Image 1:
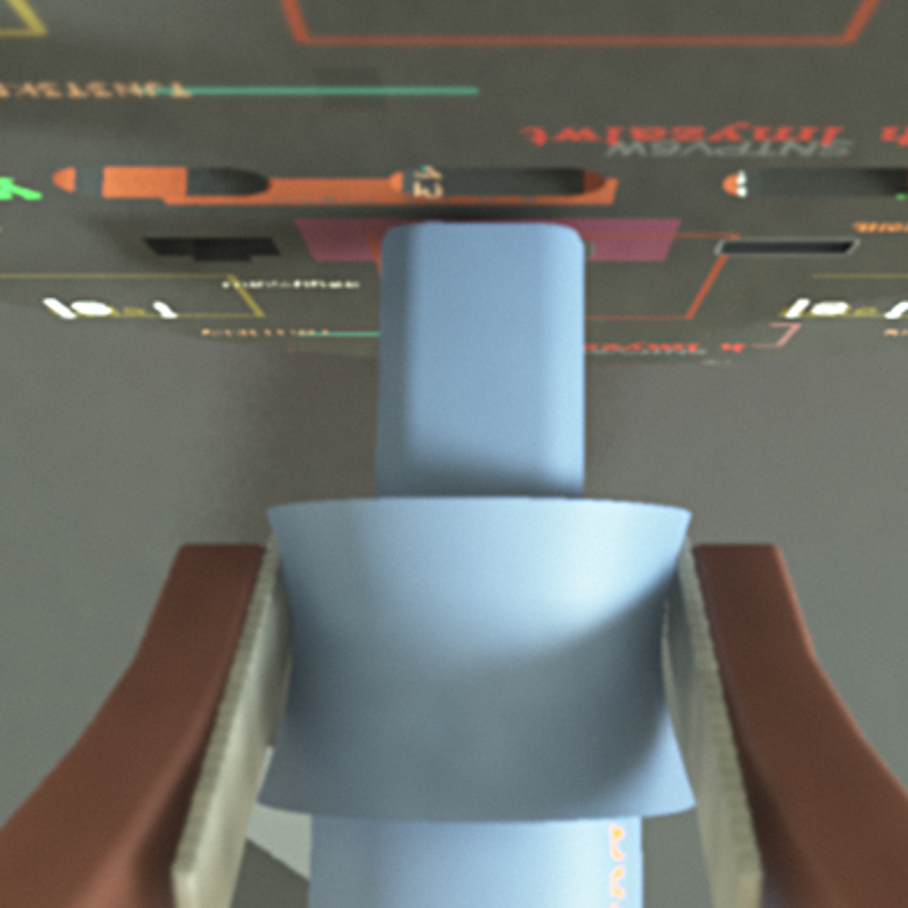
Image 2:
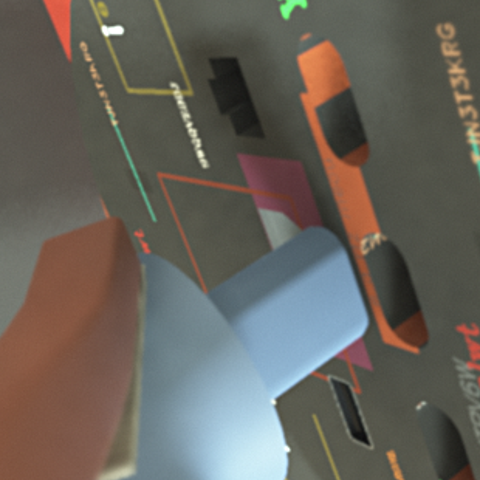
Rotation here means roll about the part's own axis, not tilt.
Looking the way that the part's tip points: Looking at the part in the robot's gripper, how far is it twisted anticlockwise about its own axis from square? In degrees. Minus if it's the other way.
0
